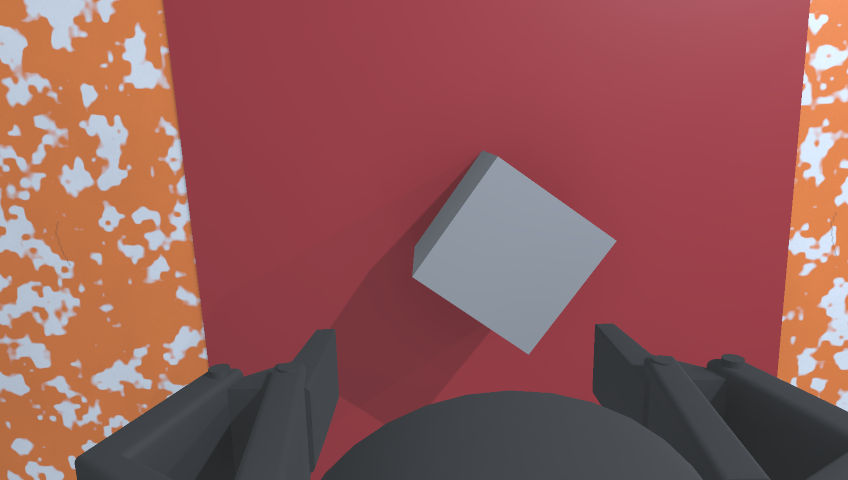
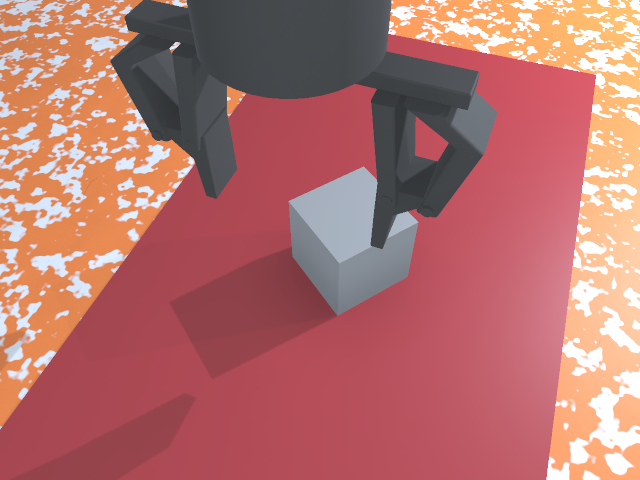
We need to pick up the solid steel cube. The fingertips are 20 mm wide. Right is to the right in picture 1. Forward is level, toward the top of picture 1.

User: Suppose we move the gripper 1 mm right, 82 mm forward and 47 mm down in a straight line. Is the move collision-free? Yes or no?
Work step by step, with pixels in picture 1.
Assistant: Path of the gripper's tip: (465, 361) to (462, 70)
Height above the table: 67 mm to 20 mm
After 44 mm, a finger hits the solid steel cube at (580, 241).
Answer: No
